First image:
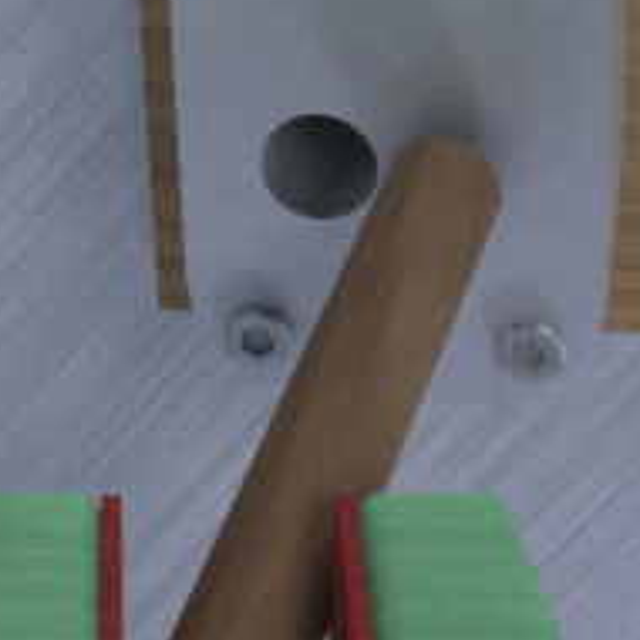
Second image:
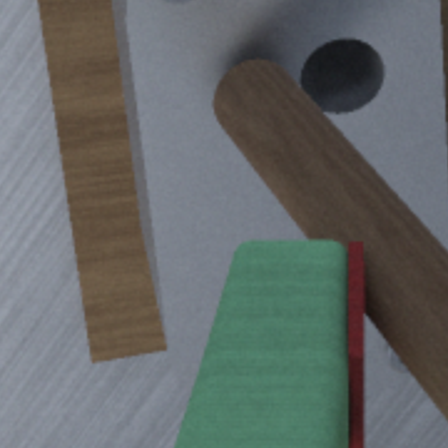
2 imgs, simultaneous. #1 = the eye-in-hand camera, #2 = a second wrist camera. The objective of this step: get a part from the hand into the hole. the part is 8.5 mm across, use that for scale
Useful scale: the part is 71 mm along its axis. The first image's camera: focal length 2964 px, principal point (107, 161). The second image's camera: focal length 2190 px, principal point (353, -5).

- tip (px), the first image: (444, 187)
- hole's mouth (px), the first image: (319, 167)
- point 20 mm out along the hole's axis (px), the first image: (277, 304)
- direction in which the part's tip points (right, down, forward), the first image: [0.33, -0.55, 0.76]
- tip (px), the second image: (254, 99)
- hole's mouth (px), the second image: (342, 76)
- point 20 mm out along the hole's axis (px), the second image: (385, 179)
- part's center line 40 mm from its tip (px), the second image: (395, 268)
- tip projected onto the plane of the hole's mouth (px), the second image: (251, 89)
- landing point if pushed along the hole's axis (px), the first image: (447, 174)
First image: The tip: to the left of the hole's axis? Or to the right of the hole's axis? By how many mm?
right, 9.1 mm
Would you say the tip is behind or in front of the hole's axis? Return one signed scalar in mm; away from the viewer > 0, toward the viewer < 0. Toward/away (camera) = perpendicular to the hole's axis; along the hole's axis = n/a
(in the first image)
-2.1
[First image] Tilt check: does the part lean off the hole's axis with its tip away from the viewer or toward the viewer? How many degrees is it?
toward, 9 degrees
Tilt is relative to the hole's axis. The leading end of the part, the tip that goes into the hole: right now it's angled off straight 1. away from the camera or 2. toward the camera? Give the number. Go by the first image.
2
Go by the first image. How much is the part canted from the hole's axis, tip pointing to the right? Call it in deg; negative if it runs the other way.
+6
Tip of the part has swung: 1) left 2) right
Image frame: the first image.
2
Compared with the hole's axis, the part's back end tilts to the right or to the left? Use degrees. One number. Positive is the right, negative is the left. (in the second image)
+10
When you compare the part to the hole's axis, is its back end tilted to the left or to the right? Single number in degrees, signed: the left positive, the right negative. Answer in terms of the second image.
-10
